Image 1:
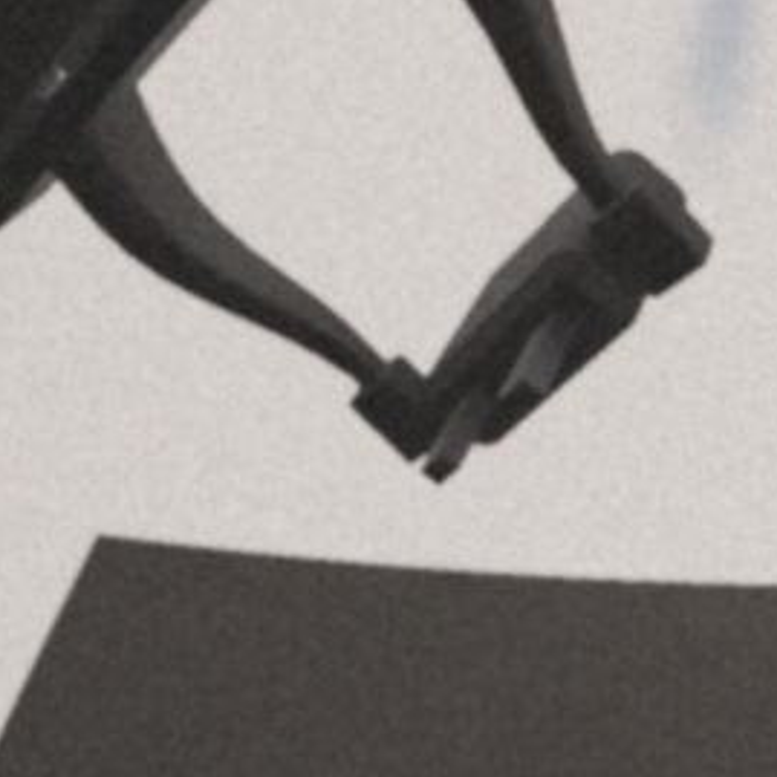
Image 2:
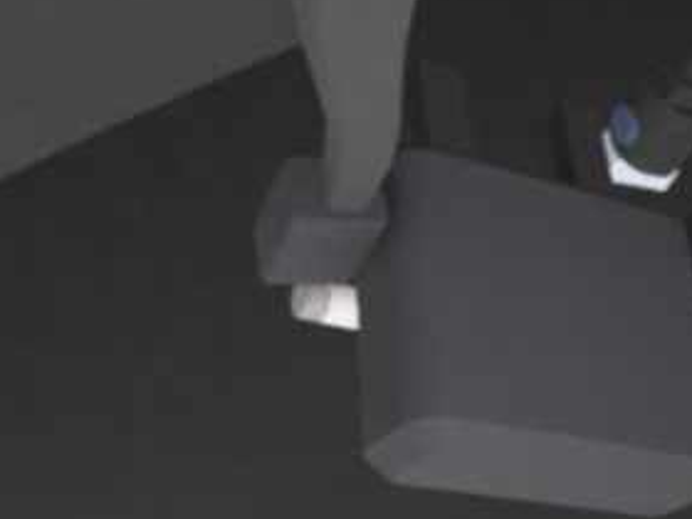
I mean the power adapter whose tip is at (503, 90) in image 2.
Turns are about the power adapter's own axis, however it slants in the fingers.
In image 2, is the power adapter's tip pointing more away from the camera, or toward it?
Away

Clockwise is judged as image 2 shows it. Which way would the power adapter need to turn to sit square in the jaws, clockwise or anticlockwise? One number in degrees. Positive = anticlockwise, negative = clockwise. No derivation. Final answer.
8
